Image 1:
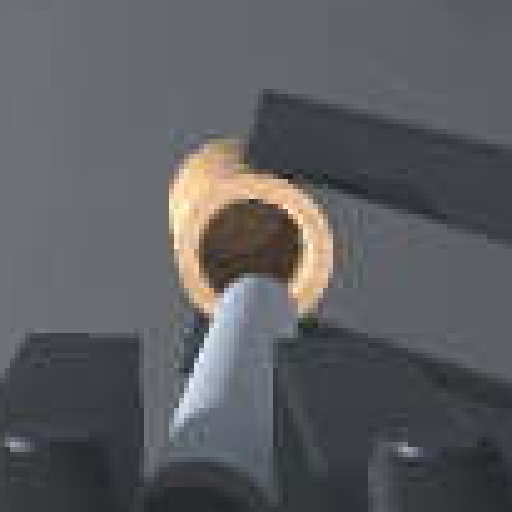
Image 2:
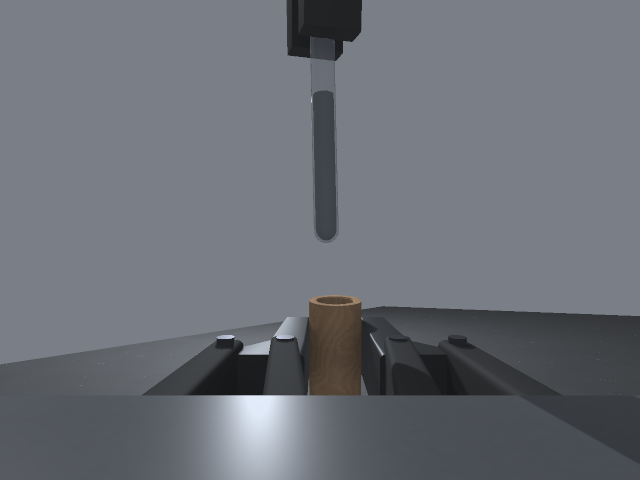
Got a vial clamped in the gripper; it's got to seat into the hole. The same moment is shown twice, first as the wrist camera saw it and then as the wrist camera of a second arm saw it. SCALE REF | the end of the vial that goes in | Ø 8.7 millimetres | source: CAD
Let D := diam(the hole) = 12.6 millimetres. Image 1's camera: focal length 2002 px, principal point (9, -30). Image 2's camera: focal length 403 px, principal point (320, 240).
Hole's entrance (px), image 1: (254, 253)
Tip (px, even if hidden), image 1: (259, 309)
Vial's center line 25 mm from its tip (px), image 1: (248, 353)
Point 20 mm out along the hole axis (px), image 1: (266, 281)
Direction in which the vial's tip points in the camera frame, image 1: [0.17, 0.00, 0.99]
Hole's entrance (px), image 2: (335, 300)
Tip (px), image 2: (326, 242)
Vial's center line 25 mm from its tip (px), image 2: (324, 171)
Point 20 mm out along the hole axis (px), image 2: (335, 243)
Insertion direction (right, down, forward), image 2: [0.00, 1.00, 0.06]
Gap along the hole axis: 20.3 mm
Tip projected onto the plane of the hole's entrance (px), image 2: (326, 300)
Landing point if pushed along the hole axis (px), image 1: (248, 279)
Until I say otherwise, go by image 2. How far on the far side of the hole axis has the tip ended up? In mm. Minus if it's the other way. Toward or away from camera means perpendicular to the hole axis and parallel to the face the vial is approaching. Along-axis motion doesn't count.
-0.3
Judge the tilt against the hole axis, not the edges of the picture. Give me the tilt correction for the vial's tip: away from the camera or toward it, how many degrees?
Away from the camera, 6°
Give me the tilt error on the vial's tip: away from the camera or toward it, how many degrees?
Toward the camera, 6°
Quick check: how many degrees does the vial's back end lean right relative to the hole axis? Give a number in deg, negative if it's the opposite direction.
-1
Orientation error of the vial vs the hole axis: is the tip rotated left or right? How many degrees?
1° right
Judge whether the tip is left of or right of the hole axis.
Left
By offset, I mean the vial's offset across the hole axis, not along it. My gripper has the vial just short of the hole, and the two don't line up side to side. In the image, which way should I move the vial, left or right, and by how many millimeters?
Right, 3.1 mm
